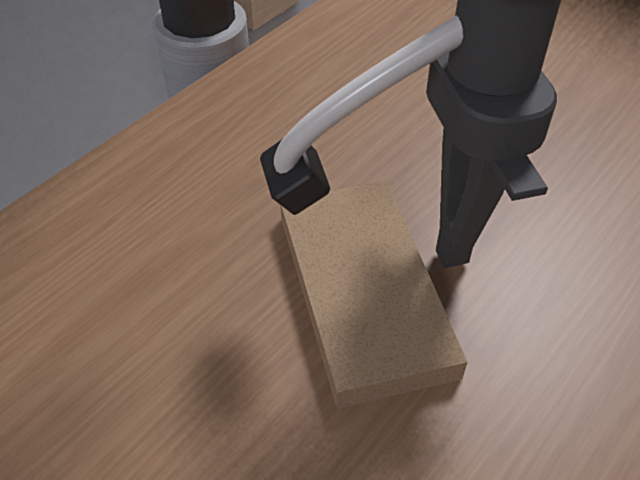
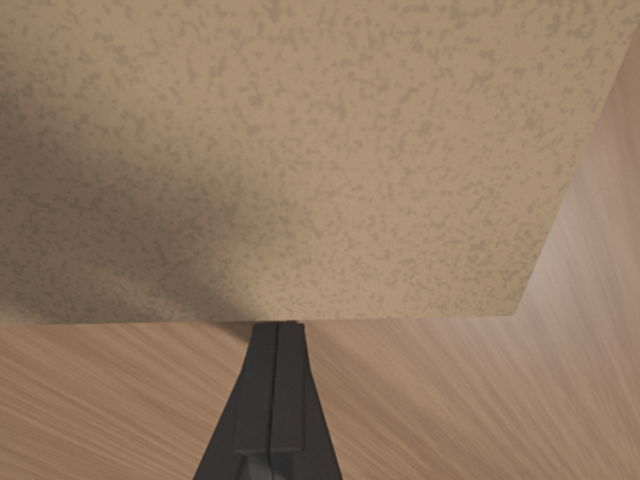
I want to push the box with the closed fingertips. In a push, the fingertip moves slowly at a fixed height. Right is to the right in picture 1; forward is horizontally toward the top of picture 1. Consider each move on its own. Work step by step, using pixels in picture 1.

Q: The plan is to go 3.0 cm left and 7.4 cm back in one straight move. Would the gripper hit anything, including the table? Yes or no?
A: Path of the gripper's tip: (452, 256) to (420, 345)
Height above the table: 0.4 cm to 0.4 cm
After 3.1 cm, a finger hits the box at (423, 283).
Answer: Yes

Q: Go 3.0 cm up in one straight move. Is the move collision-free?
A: Path of the gripper's tip: (452, 256) to (458, 229)
Height above the table: 0.4 cm to 3.4 cm
Nothing is in the way.
Answer: Yes.

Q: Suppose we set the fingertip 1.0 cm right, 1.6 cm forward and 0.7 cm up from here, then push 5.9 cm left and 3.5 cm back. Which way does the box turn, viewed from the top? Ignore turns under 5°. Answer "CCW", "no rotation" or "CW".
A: Center of mass: (364, 283)
Path: (464, 233) to (385, 272)
The line of the push goes through the center of mass.
That leaves almost no lever to turn it.
Answer: no rotation

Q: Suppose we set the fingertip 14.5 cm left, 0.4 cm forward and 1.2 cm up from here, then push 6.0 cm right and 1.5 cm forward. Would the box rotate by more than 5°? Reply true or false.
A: Center of mass: (364, 283)
Path: (248, 241) to (333, 225)
Looking along the push, its line passes 5.1 cm left of the center of mass.
Pushing on the left turns it clockwise.
Answer: true

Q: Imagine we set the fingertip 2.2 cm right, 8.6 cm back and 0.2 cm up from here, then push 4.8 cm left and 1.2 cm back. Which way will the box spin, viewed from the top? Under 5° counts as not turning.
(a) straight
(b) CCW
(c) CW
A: Center of mass: (364, 283)
Path: (503, 360) to (430, 377)
Looking along the push, its line passes 7.7 cm left of the center of mass.
Pushing on the left turns it clockwise.
Answer: c

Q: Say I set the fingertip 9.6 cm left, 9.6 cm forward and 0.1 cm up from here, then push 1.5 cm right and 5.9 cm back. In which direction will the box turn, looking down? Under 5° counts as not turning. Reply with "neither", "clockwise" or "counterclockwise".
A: Center of mass: (364, 283)
Path: (318, 162) to (338, 216)
The line of the push goes through the center of mass.
That leaves almost no lever to turn it.
Answer: neither
